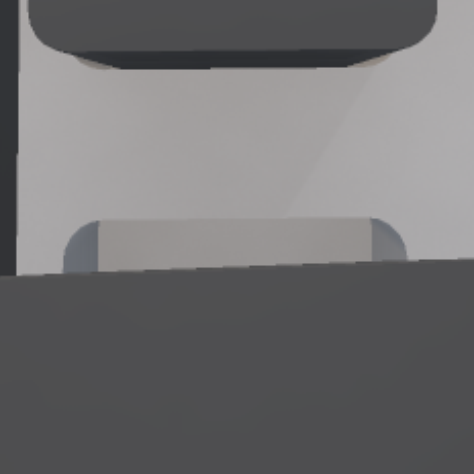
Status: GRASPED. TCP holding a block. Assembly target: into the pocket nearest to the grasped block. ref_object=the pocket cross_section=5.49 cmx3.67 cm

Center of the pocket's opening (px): (236, 336)
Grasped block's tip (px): (236, 401)
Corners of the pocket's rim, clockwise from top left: (63, 220), (406, 216), (412, 455), (61, 459)
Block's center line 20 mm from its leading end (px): (230, 422)
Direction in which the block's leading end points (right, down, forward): [0.03, 0.25, 0.97]

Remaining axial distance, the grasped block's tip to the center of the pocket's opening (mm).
Can't tell exactly when looking along the axis: roughly 14 to 33 mm. A look from the side would help.
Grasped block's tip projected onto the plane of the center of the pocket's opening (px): (236, 353)

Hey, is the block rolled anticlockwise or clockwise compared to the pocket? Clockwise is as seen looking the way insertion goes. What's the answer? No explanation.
Anticlockwise

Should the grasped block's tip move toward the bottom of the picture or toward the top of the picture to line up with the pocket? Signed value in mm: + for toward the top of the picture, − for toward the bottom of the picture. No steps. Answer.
2.5

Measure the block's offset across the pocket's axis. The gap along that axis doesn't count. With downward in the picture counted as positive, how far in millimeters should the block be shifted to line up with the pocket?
-2.5 mm

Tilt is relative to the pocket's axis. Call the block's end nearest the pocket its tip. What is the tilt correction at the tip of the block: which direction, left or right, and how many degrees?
Left, 2°

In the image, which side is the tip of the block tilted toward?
Right

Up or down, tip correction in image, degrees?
Up 8°

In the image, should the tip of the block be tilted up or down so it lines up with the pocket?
up
